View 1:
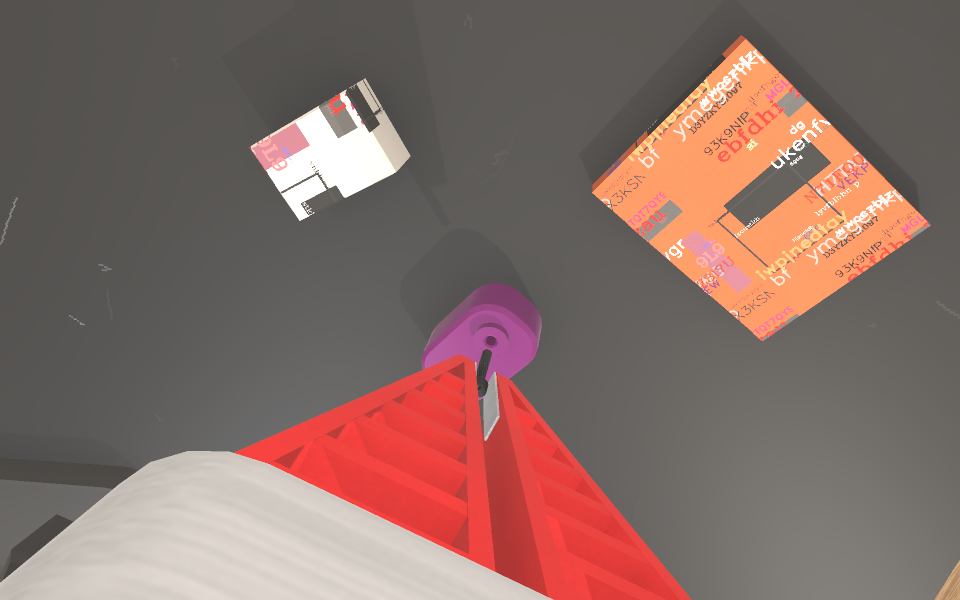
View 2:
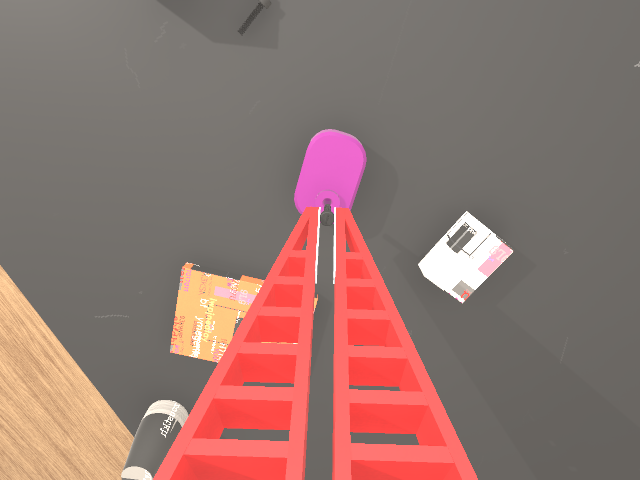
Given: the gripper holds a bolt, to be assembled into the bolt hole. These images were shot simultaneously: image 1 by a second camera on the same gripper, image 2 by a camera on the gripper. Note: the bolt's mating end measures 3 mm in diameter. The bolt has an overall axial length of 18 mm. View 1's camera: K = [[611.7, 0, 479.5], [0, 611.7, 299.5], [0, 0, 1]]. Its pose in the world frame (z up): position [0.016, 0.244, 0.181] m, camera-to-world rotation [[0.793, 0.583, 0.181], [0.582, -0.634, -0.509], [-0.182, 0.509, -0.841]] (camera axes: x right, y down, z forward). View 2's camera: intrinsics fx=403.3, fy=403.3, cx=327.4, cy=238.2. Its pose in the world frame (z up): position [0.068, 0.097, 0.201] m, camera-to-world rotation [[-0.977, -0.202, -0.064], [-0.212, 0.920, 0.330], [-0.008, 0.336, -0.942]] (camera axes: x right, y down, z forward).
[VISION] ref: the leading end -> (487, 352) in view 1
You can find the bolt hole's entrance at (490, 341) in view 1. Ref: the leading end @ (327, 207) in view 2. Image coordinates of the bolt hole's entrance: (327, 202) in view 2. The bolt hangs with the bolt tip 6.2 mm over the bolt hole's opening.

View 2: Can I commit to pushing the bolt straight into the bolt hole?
Yes. It's lined up and straight, so guide it straight in.
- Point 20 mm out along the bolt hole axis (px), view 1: (478, 381)
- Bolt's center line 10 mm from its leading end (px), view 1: (481, 373)
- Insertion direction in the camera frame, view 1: [0.18, -0.51, 0.84]
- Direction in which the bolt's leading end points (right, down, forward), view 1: [0.18, -0.51, 0.84]
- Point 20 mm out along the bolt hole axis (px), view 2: (327, 215)
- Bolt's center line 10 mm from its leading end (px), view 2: (327, 213)
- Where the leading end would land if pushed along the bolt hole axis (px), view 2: (327, 203)
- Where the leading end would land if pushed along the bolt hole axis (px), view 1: (490, 341)
